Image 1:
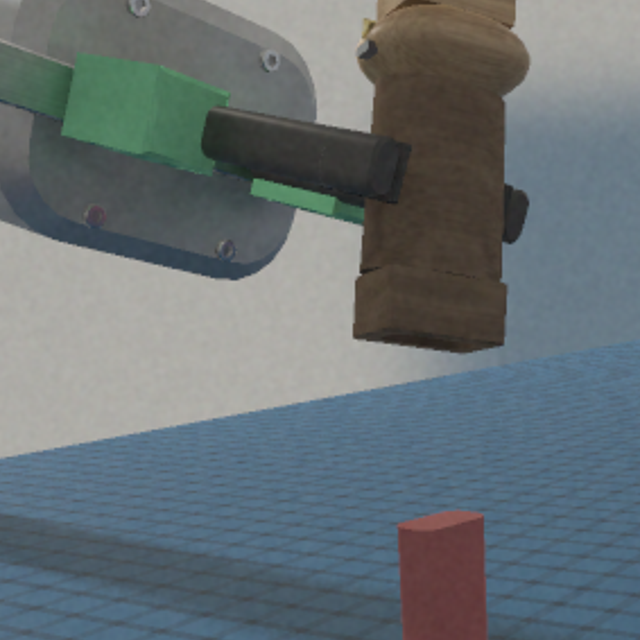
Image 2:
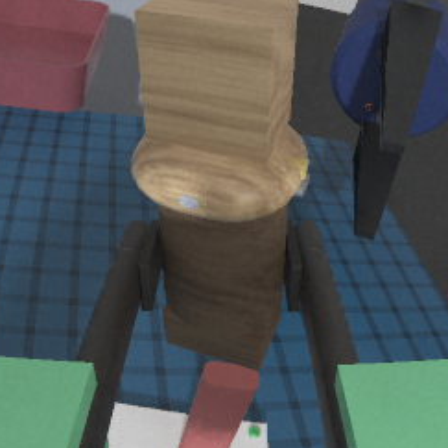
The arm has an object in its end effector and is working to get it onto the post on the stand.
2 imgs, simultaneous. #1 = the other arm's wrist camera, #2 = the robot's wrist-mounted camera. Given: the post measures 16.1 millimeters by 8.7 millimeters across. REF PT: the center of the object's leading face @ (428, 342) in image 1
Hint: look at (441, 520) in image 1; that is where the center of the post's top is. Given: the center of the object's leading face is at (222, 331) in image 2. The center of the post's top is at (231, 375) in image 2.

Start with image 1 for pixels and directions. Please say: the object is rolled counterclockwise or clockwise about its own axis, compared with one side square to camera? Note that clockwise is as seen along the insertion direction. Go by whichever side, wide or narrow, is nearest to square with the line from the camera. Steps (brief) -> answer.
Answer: Across its bottom, its midline runs from (368, 334) to (484, 350)
Square to the camera, that would run from (362, 338) to (493, 346)
So it's rolled about 27° counterclockwise
So: Counterclockwise

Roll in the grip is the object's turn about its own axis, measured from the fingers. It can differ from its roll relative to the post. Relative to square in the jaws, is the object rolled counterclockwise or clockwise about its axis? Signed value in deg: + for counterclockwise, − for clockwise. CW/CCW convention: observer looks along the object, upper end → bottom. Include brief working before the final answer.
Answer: Across its bottom, its midline runs from (368, 334) to (484, 350)
Square in the fingers, that would run from (382, 331) to (470, 351)
So it's rolled about 20° clockwise
So: -20

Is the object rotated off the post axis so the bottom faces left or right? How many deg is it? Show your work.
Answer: Bottom at (428, 342)
50 mm back along its center line: (443, 56)
If it were straight, that would be at (416, 37)
The difference has a component of 27.1 px right
At about 5.87 px/mm, that's 27.1 / 5.87 = 4.6 mm
Its upper end leans asin(4.6 / 50) = 5° that way, so its bottom points left
So: 5 degrees left

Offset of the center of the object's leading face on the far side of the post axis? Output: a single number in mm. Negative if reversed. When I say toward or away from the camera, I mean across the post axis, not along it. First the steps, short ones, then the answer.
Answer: Image 1: bottom at (428, 342), post at (441, 520)
Image 2: bottom at (222, 331), post at (231, 375)
Let g be the gap along the axis, d the offset away from image 1's camera, and s the offset to the right in image 1
s ≈ -1.0 mm
In image 1 it looks 31.3 mm out along the axis: 0.98 g + 0.21 d = 31.3
In image 2 it looks 8.9 mm out along the axis: 0.62 g - 0.68 d + 0.39 s = 8.9
Solving: g = 29.2 mm, d = 12.9 mm
So: +12.9

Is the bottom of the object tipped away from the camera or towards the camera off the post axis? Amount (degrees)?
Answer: 13 degrees towards

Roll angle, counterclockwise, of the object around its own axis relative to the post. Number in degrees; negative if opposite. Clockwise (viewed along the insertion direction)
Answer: -19
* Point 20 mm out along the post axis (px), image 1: (436, 403)
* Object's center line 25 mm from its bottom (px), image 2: (221, 257)
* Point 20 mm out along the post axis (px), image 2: (248, 331)
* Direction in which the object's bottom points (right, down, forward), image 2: [-0.01, 0.76, 0.65]
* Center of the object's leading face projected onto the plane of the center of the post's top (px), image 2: (200, 399)
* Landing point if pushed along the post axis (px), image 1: (434, 505)

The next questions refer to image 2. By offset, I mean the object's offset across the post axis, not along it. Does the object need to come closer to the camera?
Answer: No.

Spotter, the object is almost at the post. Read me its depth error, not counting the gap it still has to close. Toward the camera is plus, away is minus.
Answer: +11.5 mm
